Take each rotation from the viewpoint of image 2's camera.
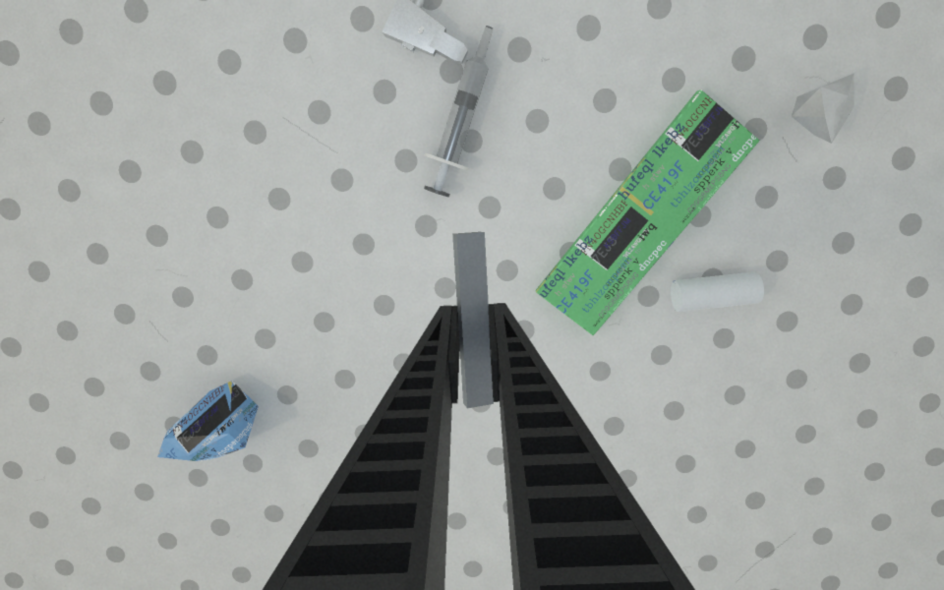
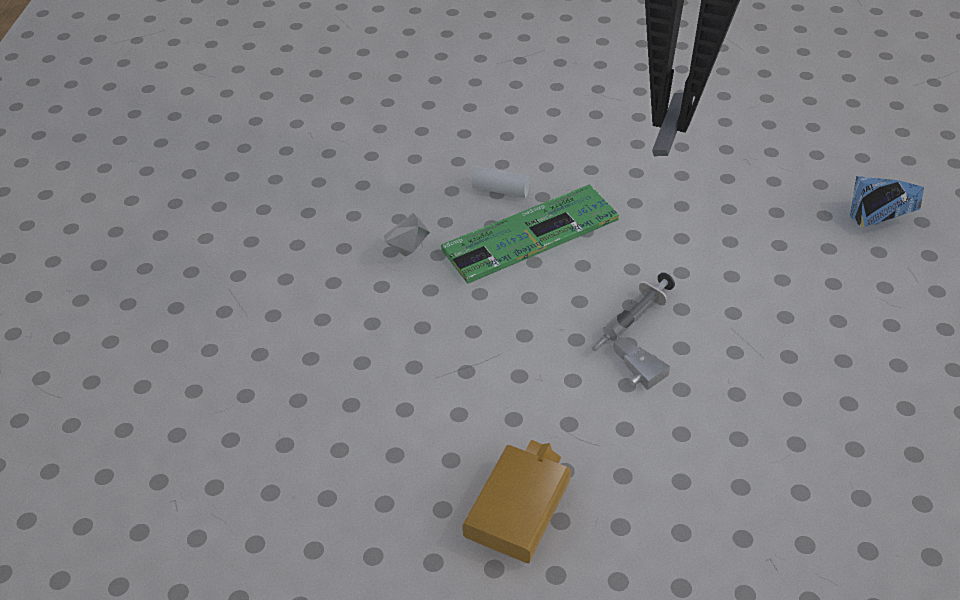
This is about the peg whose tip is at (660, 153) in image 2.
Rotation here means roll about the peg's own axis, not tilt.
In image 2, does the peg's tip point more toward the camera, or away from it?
Toward
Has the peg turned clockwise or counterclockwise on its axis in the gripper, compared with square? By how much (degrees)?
Counterclockwise, 18°
